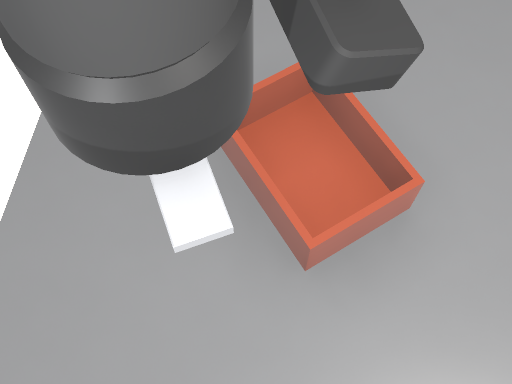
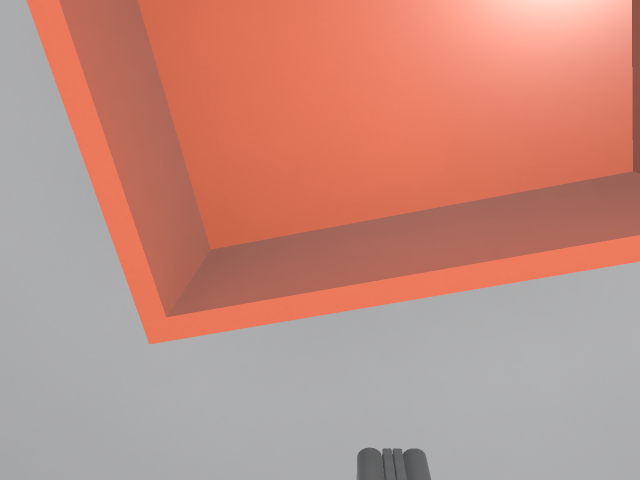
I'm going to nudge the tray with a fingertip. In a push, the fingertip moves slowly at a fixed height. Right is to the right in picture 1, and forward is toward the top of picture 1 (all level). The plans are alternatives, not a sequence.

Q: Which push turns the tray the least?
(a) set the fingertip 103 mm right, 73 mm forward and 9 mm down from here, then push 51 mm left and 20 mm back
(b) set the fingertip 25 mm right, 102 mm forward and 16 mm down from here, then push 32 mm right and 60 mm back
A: (b)

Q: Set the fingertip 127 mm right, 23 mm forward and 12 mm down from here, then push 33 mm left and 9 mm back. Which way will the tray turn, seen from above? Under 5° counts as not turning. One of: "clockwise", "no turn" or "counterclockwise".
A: clockwise

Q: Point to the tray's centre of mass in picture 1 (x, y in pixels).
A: [311, 161]

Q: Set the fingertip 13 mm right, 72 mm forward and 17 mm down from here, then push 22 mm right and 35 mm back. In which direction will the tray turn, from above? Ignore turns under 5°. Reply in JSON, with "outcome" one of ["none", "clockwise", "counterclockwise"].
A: {"outcome": "counterclockwise"}

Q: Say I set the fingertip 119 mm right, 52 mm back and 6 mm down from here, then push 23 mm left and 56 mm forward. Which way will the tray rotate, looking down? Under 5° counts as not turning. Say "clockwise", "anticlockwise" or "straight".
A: anticlockwise

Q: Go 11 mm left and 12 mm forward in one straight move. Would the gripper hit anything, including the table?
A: No.
